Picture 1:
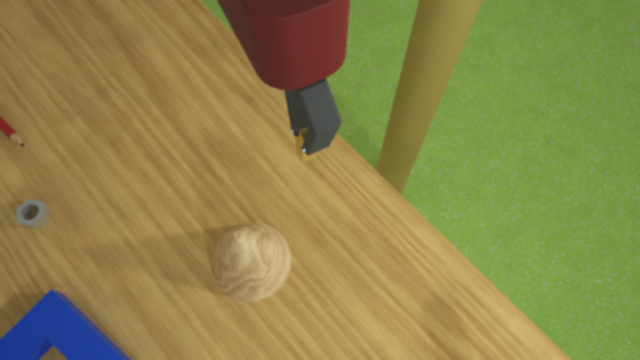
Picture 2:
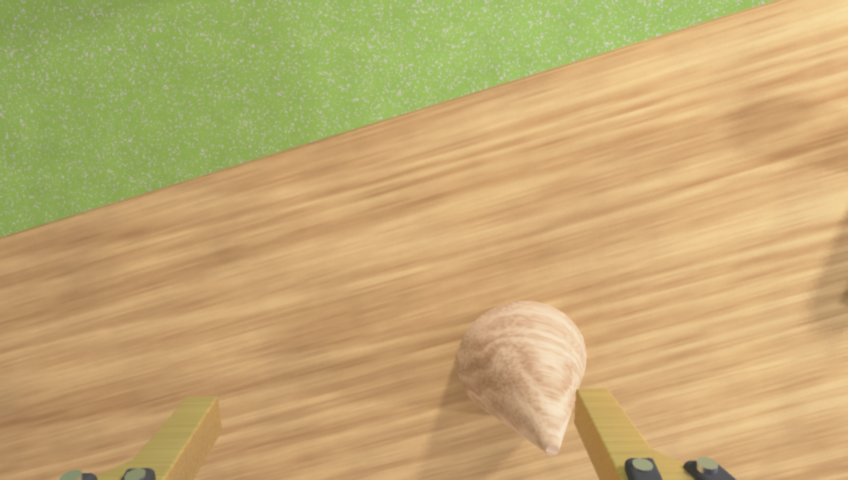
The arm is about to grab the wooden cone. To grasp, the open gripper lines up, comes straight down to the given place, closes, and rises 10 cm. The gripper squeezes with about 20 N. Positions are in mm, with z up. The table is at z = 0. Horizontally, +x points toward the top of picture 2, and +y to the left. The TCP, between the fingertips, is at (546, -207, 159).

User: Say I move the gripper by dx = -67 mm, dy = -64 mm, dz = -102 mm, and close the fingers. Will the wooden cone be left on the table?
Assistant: No.

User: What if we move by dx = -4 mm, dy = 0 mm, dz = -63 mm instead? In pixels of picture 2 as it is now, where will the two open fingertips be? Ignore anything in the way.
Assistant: (272, 337) and (535, 331)

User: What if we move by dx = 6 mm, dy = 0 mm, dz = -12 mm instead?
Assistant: (230, 378) and (566, 371)

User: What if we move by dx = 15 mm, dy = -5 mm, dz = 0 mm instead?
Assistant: (231, 368) and (595, 360)

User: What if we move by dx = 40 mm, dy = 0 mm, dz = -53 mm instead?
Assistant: (257, 240) and (546, 234)

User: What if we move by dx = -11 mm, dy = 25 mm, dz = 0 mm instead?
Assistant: (143, 445) and (492, 438)
